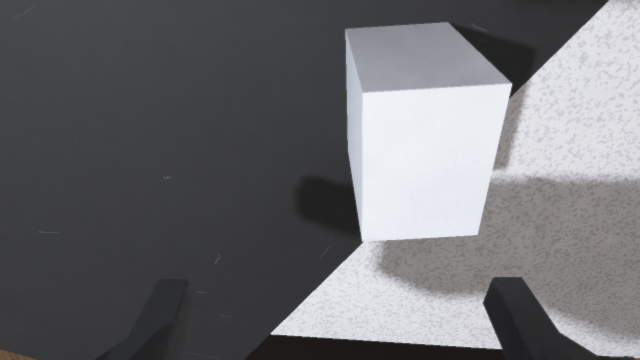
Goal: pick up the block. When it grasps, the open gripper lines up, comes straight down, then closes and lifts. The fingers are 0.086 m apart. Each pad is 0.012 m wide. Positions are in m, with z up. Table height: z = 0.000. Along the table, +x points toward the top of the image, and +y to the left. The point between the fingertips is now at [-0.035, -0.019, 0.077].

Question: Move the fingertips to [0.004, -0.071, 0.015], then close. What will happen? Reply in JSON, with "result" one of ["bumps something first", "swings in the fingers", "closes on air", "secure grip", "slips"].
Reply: {"result": "bumps something first"}

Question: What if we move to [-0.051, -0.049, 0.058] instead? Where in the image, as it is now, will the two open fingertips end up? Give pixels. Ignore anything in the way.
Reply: [297, 277] and [539, 276]

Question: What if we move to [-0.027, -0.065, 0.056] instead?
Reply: [346, 222] and [607, 221]

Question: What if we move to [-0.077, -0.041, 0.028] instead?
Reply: [283, 265] and [474, 264]

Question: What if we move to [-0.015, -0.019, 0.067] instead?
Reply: [187, 220] and [491, 219]

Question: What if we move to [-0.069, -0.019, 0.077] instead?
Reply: [210, 359] and [463, 356]

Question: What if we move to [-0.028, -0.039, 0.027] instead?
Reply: [271, 174] and [496, 174]

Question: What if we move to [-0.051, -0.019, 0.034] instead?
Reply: [224, 233] and [439, 233]
